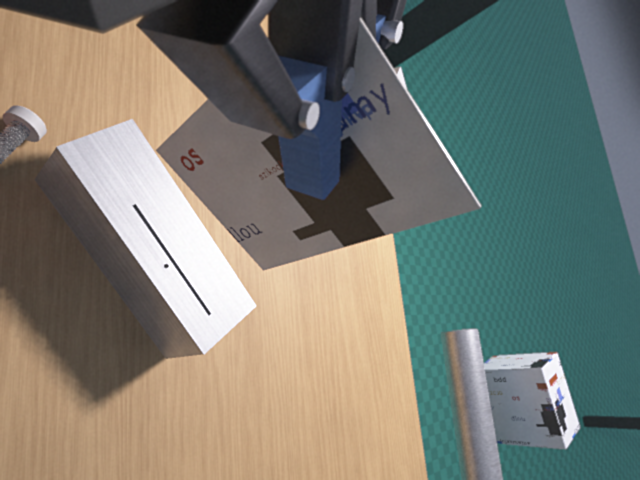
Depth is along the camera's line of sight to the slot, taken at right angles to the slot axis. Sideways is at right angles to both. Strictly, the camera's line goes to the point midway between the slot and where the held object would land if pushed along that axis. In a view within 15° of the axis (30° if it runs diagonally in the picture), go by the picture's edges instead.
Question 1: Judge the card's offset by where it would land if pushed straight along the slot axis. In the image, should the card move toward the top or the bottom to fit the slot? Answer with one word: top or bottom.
bottom

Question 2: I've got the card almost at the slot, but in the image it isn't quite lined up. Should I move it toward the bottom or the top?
bottom

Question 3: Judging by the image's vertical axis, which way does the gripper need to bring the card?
Down

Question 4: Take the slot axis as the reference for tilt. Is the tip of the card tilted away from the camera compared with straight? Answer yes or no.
yes

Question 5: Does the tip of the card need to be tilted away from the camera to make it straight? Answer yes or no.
no

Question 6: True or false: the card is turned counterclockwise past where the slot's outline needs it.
True

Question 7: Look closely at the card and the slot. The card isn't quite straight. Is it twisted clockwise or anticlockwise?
anticlockwise

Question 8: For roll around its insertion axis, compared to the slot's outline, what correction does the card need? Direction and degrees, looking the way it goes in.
Clockwise 10.2°

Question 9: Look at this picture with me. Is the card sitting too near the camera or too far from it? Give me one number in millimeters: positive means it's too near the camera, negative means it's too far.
+1 mm

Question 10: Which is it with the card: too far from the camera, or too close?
Too close to the camera, 1 mm.

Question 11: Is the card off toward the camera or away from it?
toward
